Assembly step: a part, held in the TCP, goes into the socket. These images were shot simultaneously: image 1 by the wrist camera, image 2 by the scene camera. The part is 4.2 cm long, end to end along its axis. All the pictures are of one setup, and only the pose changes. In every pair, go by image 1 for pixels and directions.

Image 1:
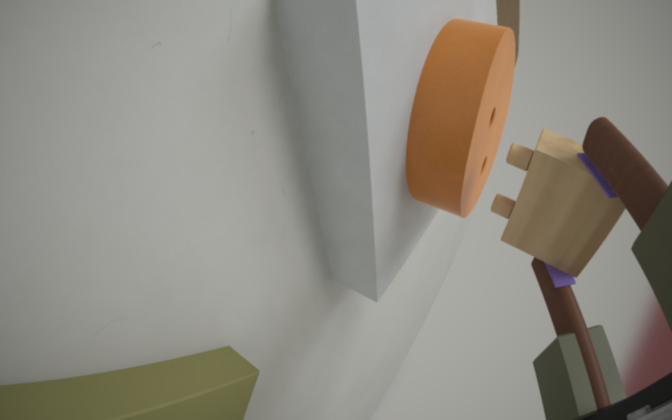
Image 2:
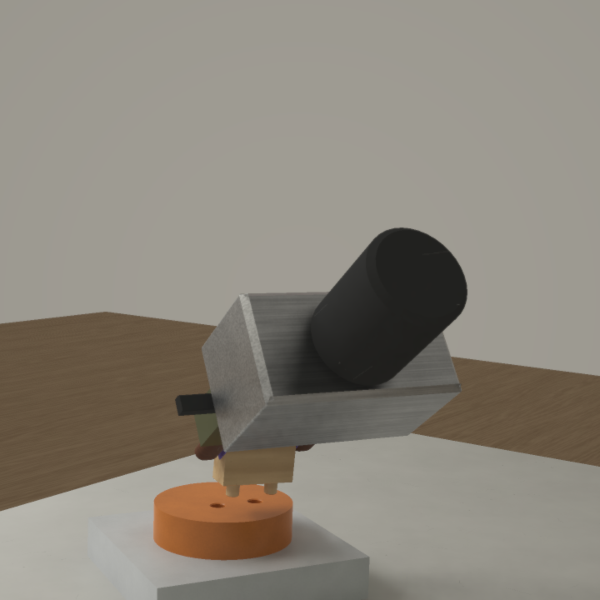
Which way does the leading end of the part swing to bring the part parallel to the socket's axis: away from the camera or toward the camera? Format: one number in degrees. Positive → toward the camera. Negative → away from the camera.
+1

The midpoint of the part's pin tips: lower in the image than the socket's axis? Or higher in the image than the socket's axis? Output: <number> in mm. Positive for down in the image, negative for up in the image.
+10.9

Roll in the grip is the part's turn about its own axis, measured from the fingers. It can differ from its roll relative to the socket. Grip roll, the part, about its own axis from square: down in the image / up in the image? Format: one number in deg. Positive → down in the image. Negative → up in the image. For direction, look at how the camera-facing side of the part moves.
0
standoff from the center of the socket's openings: 10.2 mm

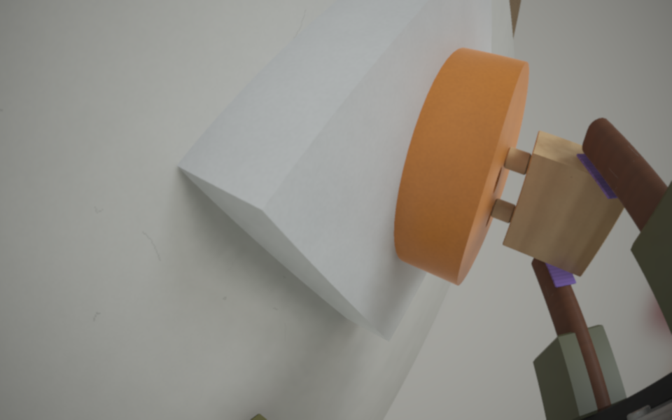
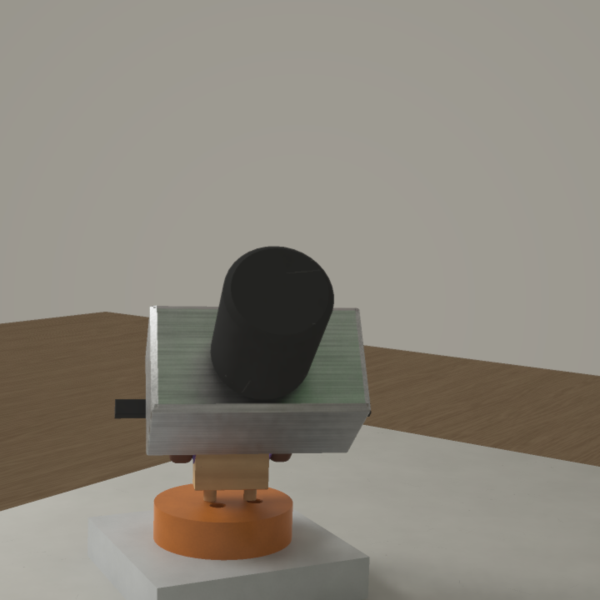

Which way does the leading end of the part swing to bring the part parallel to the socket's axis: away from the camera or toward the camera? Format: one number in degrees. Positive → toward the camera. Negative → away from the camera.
0

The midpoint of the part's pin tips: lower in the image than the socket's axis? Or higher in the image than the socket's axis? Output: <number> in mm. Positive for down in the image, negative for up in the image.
-6.0

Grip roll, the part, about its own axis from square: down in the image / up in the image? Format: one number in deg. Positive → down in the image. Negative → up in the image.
0
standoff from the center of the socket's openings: 0.1 mm

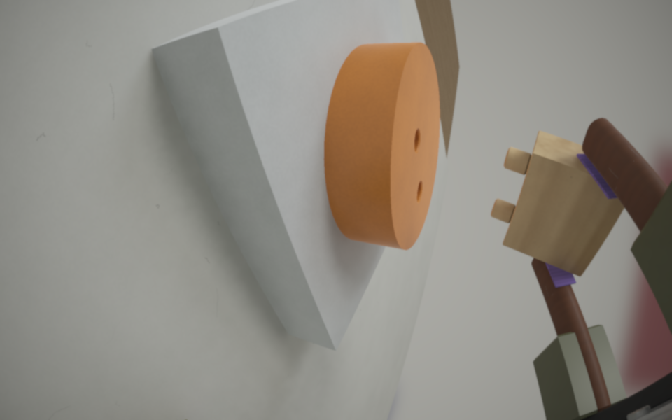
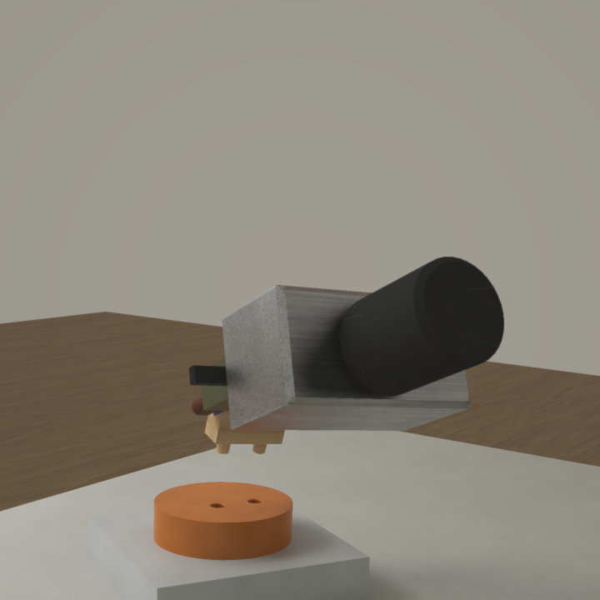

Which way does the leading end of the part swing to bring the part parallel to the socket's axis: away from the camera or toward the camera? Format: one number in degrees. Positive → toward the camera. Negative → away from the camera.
+6

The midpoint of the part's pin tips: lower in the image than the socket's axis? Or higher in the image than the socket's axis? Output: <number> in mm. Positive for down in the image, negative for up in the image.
+2.1

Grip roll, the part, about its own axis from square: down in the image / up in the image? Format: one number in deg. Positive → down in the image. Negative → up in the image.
0
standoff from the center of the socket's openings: 30.7 mm

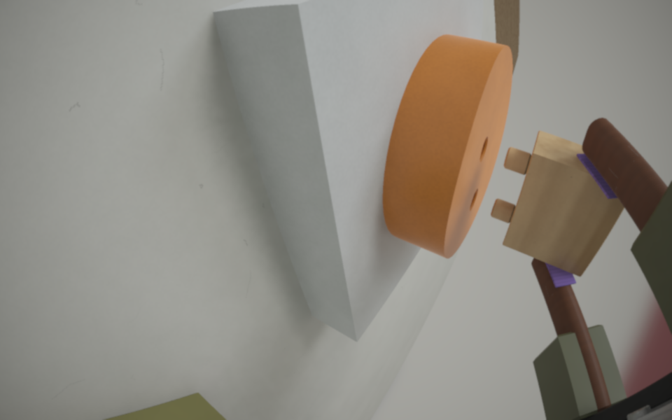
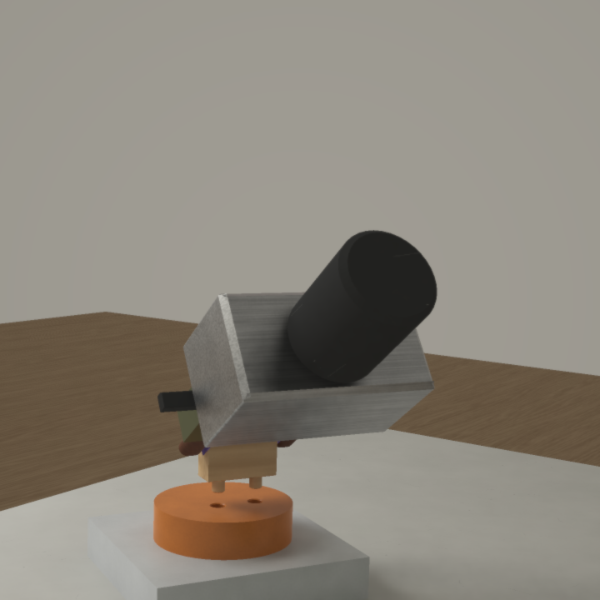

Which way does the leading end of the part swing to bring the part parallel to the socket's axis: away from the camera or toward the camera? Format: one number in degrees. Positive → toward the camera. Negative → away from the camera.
0

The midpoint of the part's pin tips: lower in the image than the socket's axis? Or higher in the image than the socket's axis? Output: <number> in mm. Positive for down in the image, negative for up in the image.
0.0

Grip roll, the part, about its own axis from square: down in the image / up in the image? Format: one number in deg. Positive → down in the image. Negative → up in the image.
0
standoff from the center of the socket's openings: 8.0 mm

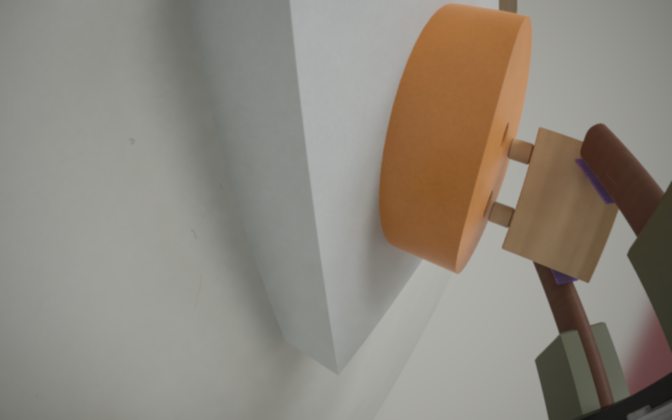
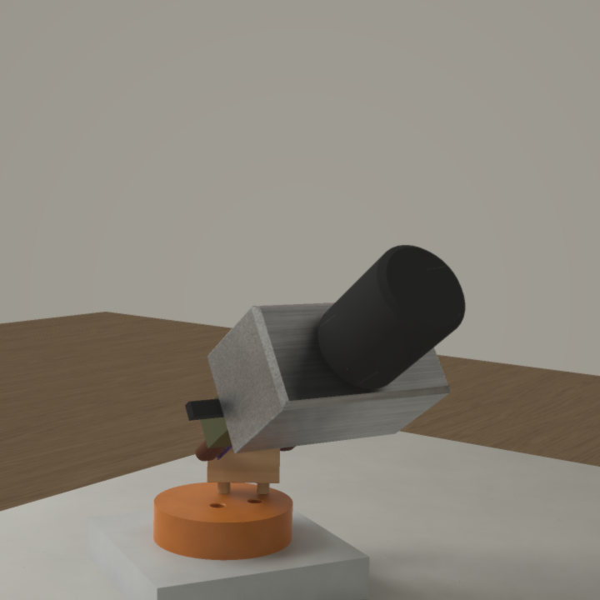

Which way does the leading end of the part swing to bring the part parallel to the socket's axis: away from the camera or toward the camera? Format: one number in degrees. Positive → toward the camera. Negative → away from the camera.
0

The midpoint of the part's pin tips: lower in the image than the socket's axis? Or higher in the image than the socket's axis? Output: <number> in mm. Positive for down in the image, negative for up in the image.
+1.4

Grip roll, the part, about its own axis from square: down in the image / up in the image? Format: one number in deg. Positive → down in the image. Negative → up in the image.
-32
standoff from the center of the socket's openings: 0.5 mm

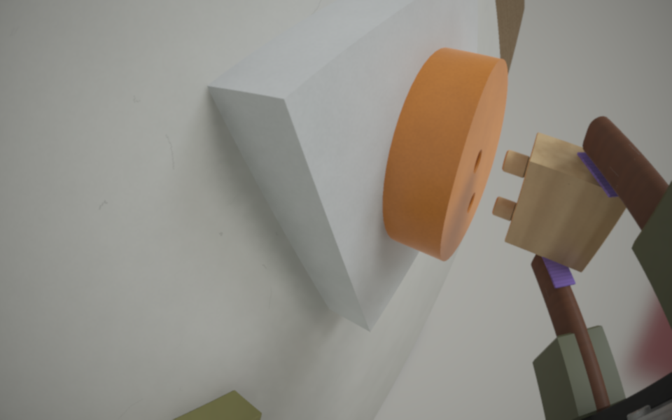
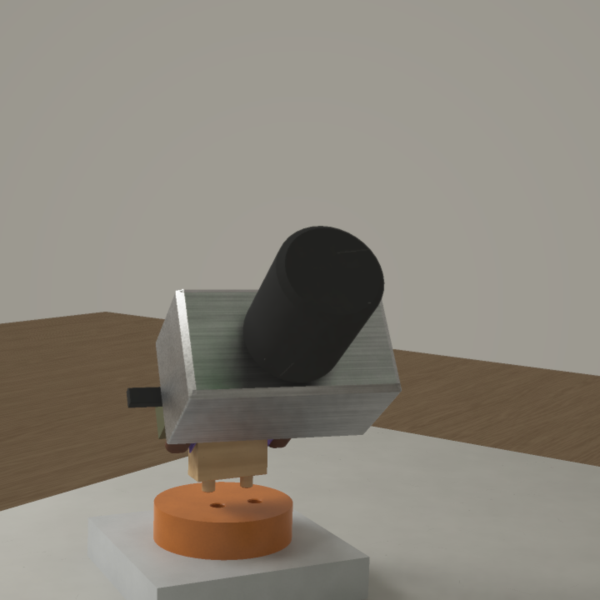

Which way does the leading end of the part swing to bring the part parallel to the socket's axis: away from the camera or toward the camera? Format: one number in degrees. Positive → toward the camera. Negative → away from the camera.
+1

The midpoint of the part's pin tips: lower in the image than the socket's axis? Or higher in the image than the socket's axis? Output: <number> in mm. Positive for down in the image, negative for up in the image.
-2.9

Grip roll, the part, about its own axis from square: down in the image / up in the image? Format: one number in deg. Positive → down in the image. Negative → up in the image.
+7
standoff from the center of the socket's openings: 9.7 mm
